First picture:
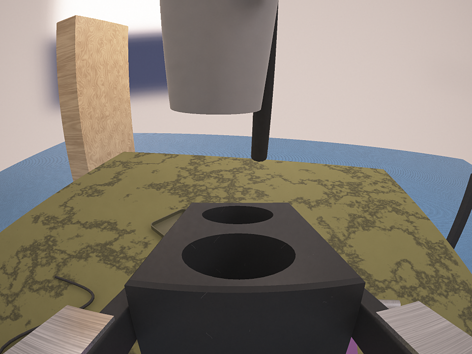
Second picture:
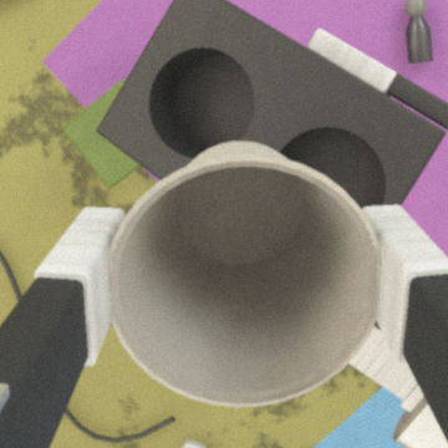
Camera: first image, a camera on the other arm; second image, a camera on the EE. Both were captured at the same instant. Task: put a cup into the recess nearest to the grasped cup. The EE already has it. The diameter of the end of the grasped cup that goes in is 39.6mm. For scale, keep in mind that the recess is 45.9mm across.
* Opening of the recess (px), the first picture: (238, 251)
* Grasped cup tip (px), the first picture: (215, 106)
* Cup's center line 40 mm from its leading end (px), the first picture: (218, 16)
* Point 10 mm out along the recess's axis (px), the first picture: (238, 228)
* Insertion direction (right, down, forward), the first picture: [0.00, 0.99, 0.11]
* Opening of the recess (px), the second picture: (326, 186)
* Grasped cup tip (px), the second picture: (239, 205)
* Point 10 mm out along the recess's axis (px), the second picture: (322, 188)
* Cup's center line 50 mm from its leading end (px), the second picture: (243, 262)
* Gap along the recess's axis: 60 mm
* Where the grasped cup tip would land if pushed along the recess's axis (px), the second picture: (282, 187)
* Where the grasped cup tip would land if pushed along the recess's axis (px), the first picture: (216, 239)
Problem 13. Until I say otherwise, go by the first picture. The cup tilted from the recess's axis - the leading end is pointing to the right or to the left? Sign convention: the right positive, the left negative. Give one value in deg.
-1
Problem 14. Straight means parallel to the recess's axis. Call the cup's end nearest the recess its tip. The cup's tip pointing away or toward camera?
away
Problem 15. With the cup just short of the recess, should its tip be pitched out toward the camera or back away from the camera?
Out toward the camera
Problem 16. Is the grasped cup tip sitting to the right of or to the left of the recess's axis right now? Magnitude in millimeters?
Left, 9 mm
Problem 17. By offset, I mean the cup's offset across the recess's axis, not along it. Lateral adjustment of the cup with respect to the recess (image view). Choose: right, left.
Right
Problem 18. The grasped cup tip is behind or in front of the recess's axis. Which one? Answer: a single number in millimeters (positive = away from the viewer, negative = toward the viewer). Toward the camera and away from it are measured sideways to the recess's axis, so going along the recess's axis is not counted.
15
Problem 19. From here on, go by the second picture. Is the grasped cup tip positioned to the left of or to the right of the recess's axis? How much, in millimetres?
Left, 18 mm
